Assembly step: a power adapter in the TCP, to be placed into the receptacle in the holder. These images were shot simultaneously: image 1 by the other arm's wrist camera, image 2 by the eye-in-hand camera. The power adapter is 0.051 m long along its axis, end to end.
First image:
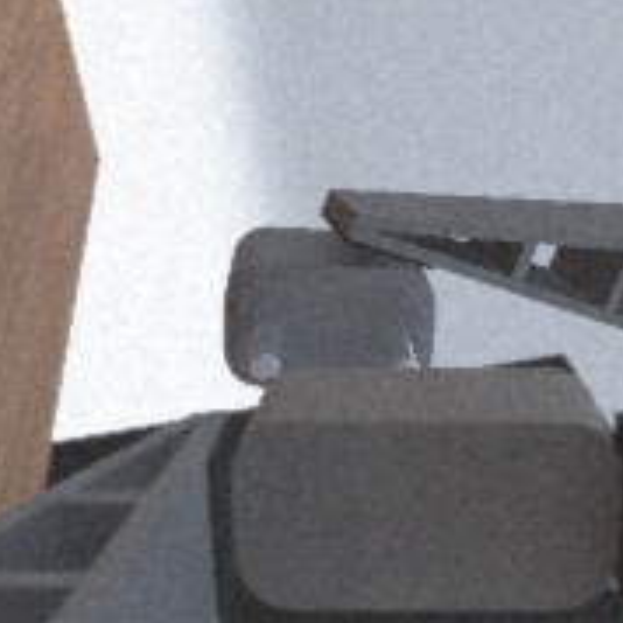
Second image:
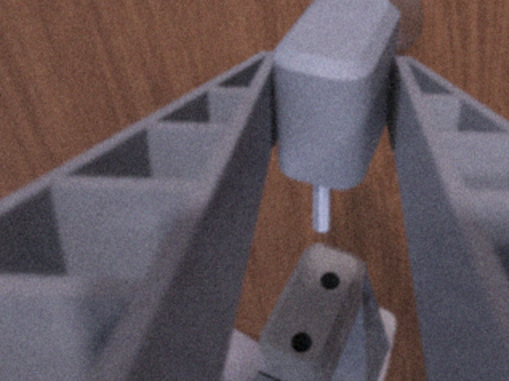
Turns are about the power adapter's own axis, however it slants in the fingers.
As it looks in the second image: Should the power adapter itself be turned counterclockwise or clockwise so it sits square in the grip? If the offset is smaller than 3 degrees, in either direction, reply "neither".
Counterclockwise
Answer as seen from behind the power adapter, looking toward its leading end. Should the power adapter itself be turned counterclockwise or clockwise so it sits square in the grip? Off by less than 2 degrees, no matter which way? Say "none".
Counterclockwise
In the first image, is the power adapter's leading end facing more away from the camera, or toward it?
Toward
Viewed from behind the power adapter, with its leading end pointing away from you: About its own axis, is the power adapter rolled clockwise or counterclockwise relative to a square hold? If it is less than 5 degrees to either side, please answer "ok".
Clockwise
